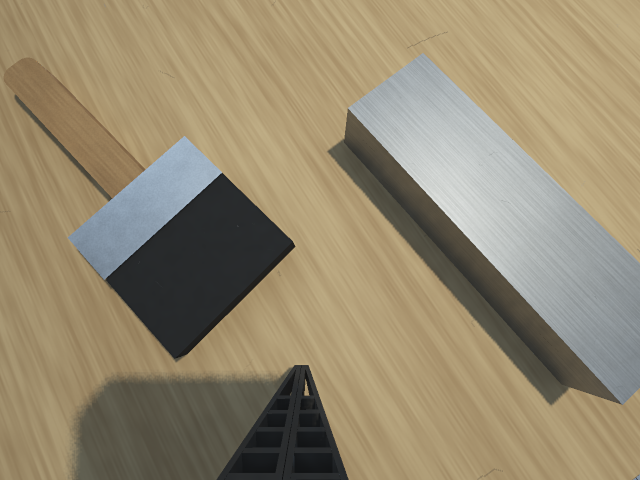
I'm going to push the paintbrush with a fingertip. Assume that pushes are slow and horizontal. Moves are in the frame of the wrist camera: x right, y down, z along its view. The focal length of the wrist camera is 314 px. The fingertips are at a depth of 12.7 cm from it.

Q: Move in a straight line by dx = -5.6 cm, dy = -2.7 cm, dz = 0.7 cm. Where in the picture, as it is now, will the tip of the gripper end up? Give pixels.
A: (171, 298)

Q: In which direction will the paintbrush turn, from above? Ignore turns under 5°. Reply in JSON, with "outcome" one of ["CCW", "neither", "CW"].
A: {"outcome": "CW"}
